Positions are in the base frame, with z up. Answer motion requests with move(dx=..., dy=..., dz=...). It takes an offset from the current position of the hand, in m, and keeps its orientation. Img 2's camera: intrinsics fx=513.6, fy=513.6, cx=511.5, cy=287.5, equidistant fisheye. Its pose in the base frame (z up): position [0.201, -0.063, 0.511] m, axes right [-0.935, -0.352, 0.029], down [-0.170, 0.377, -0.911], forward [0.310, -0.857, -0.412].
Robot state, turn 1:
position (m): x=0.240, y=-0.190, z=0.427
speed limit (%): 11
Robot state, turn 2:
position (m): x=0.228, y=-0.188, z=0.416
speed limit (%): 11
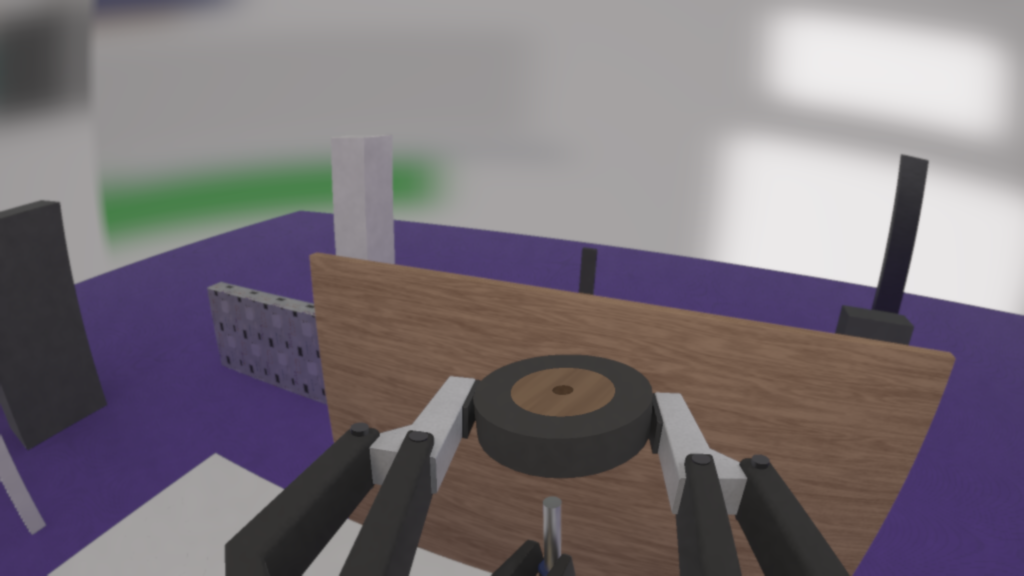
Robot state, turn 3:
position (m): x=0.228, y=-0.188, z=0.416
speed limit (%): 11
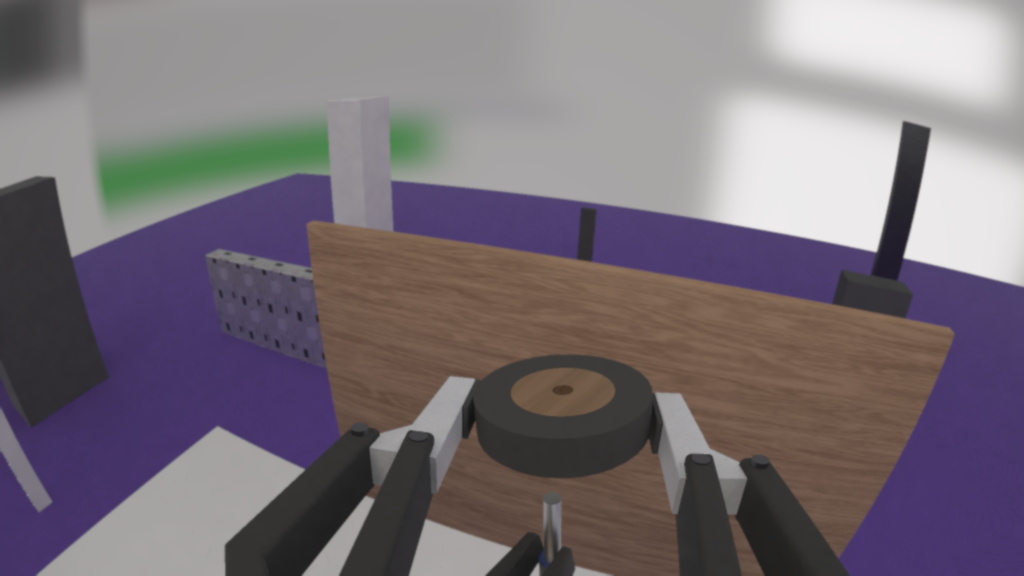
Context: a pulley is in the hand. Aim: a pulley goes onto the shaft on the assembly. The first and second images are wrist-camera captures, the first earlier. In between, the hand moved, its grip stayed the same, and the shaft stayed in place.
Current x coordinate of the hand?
0.228 m
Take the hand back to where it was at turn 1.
move(dx=0.012, dy=-0.002, dz=0.011)
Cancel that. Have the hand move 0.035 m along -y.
move(dx=0.000, dy=-0.035, dz=0.000)
